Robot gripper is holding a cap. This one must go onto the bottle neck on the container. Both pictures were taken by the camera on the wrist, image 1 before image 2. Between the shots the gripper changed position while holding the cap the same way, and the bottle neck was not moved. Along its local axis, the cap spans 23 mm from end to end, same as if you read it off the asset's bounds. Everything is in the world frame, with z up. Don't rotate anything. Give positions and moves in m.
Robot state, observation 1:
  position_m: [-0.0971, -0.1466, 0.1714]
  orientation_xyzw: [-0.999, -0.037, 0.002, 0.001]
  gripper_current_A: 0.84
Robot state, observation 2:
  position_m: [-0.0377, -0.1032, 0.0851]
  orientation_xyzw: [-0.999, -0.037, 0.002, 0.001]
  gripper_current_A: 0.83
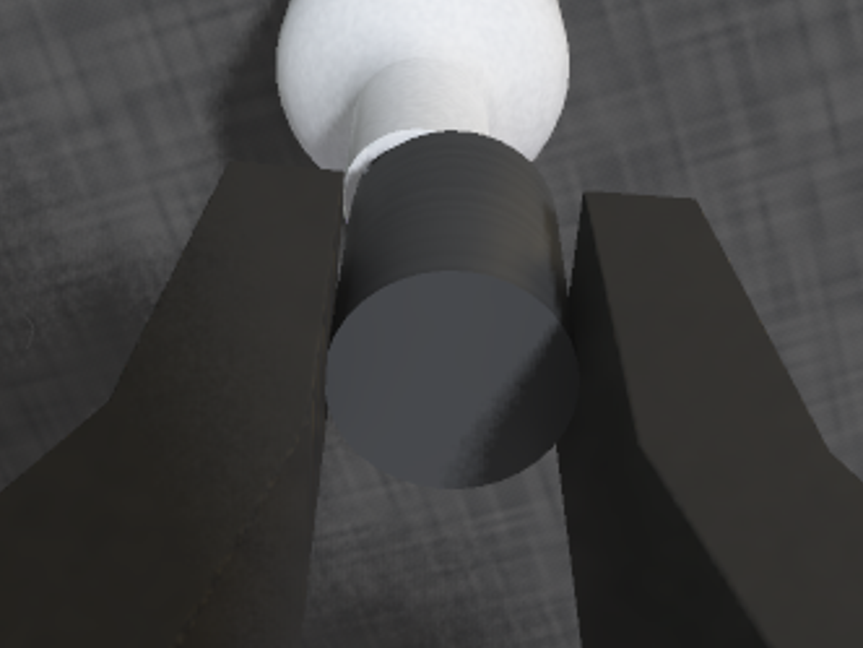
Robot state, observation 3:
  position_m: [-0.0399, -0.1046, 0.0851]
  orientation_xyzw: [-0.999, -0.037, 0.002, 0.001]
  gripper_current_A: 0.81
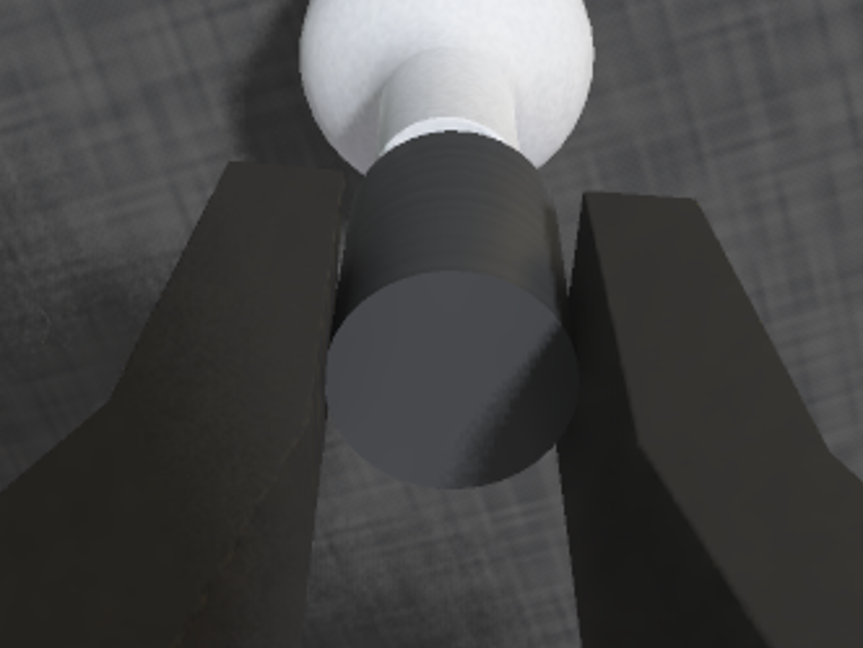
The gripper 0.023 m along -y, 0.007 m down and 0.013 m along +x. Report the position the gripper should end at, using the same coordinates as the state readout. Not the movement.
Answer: [-0.0269, -0.1276, 0.0781]

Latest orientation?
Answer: [-0.999, -0.037, 0.002, 0.001]
